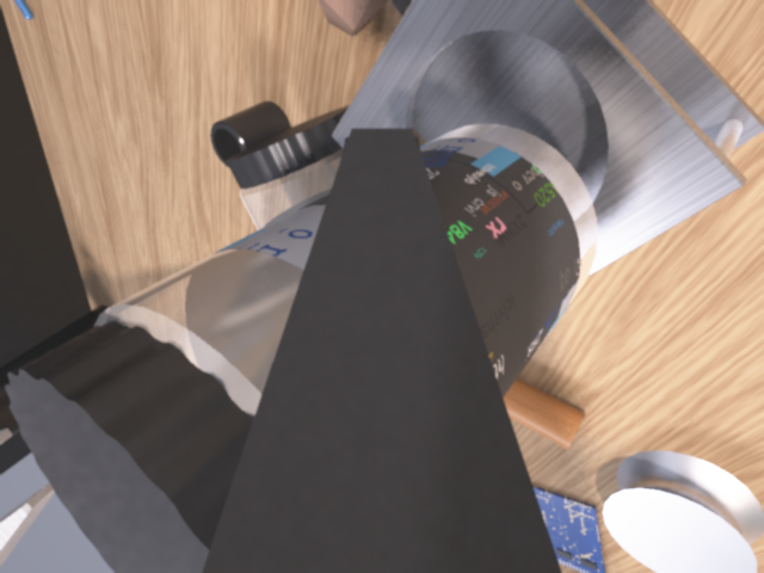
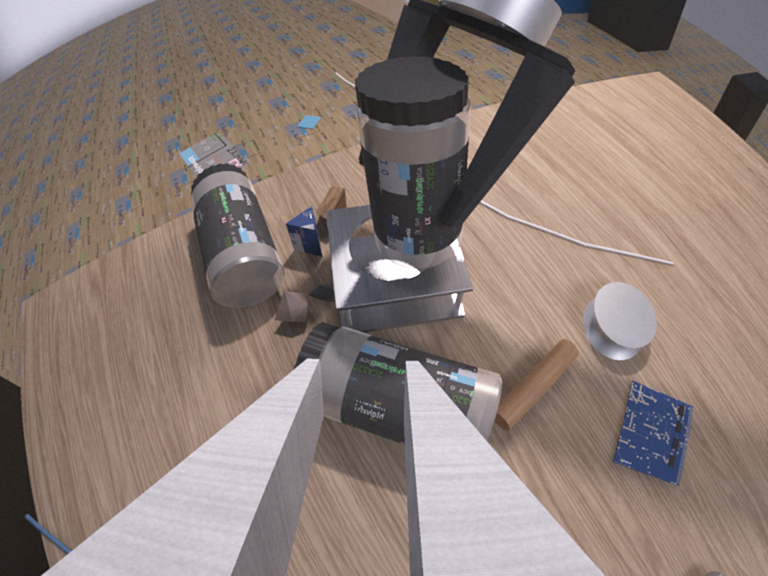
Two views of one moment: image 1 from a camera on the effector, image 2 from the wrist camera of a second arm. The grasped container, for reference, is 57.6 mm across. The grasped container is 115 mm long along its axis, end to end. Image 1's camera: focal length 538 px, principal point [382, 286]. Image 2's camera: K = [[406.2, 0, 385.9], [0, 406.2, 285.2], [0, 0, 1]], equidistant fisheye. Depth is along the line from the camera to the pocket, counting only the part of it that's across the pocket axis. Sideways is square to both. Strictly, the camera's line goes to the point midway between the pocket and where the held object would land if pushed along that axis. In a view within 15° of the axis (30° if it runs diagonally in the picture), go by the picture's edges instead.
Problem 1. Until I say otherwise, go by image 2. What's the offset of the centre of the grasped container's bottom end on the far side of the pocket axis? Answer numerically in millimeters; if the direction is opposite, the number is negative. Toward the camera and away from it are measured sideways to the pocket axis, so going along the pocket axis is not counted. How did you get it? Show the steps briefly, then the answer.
Image 2: leading end at [418, 236], pocket at [392, 243]
Image 1: leading end at [494, 225], pocket at [496, 147]
Let g be the gap along the axis, d the offset away from image 2's camera, and s the offset to the right in image 2
s ≈ 17.5 mm
In image 2 it looks 4.5 mm out along the axis: 0.61 g + 0.79 d - 0.04 s = 4.5
In image 1 it looks 13.4 mm out along the axis: 0.54 g - 0.83 d + 0.11 s = 13.4
Solving: g = 14.3 mm, d = -4.5 mm
So: -4.5
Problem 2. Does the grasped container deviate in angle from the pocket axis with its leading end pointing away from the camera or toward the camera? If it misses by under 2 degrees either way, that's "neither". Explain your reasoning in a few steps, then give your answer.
If it were straight, the grasped container would be seen about 39° from end-on
It's seen about 43° from end-on
Its tail end leans 43 - 39 = 4° away from the camera, so its leading end points toward the camera
So: toward
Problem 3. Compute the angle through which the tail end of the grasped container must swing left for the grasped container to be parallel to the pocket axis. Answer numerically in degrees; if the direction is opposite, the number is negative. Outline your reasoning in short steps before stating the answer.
Leading end at [418, 236]
50 mm back along its center line: [416, 178]
If it were straight, that would be at [422, 182]
The difference has a component of 6.3 px left
At about 1.74 px/mm, that's 6.3 / 1.74 = 3.6 mm
Its tail end leans asin(3.6 / 50) = 4° that way, so its leading end points right
So: -4
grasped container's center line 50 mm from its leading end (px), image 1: [396, 310]
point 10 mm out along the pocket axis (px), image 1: [480, 160]
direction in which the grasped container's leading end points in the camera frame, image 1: [0.57, -0.45, 0.69]
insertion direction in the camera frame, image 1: [0.57, -0.53, 0.63]
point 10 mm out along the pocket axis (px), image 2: [392, 234]
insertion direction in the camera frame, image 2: [0.01, 0.53, 0.85]
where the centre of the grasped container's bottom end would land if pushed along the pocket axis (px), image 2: [417, 249]
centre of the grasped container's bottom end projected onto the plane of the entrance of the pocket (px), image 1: [515, 203]
